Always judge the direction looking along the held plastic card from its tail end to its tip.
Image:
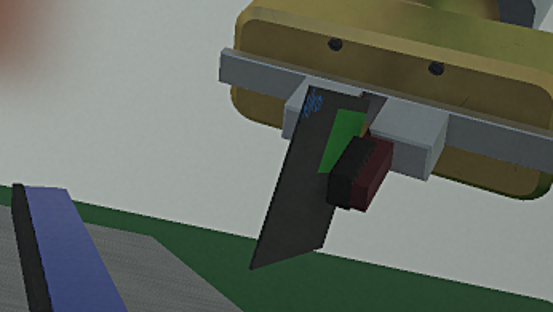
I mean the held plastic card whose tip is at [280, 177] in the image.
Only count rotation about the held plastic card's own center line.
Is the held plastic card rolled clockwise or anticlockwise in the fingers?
Anticlockwise
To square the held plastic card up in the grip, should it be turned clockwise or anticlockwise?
Clockwise
